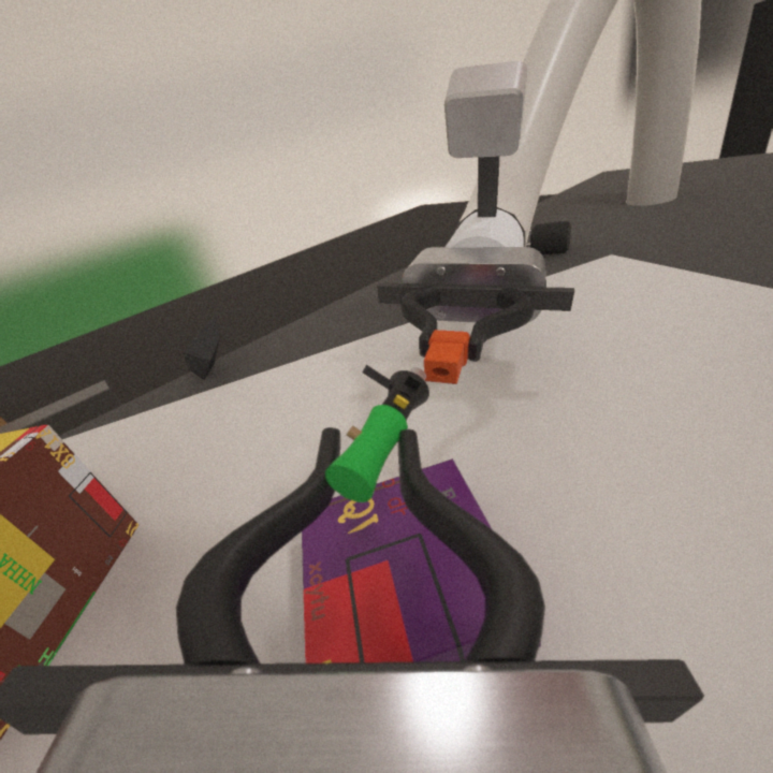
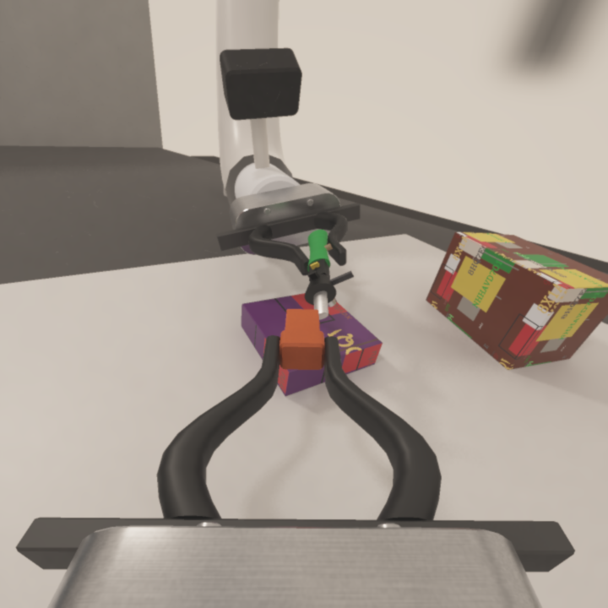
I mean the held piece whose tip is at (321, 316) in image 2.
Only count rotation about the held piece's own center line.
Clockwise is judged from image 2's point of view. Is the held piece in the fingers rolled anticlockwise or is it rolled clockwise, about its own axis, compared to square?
anticlockwise
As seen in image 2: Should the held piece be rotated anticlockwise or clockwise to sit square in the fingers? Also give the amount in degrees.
25° clockwise
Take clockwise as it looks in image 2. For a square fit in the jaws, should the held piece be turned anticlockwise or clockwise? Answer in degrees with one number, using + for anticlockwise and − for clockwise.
-25
